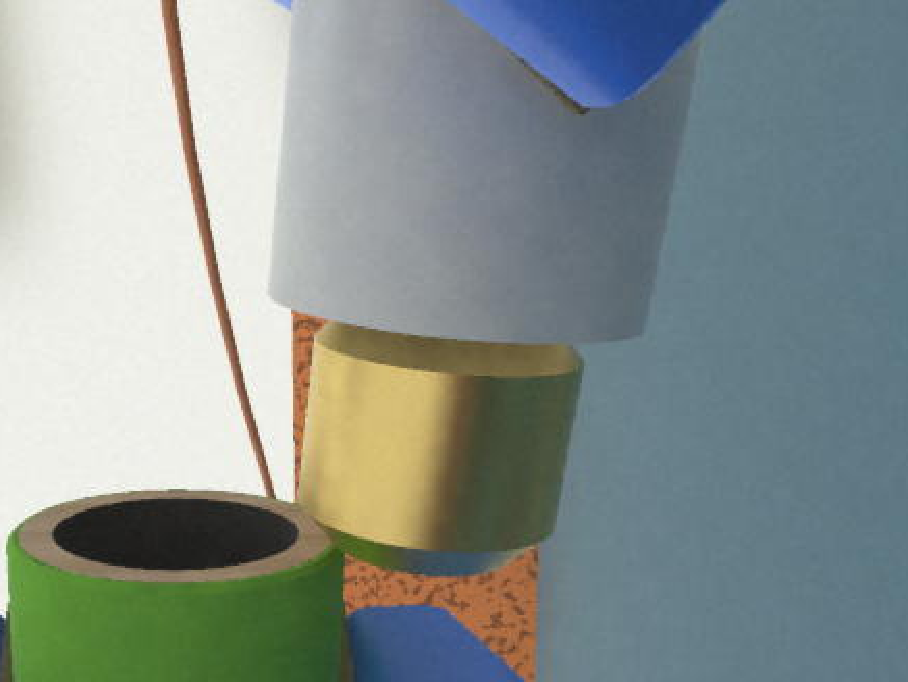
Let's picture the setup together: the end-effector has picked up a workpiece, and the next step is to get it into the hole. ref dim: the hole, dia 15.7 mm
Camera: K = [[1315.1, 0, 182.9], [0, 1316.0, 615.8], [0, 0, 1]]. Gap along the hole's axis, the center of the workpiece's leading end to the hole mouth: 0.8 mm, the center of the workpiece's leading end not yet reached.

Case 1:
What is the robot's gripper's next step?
Swing the workpiece's back end 3.9 degrees to the left, pivoting on its tip. Move the workpiece 15.0 mm to the left and 4.2 mm away from the viewer. Then slide it straight in.
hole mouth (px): [175, 531]
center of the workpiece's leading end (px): [419, 545]
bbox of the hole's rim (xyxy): [52, 498, 299, 570]
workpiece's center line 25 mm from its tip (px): [482, 93]
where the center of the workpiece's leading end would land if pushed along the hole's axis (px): [418, 558]
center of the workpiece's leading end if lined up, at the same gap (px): [175, 519]
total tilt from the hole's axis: 4.2 degrees
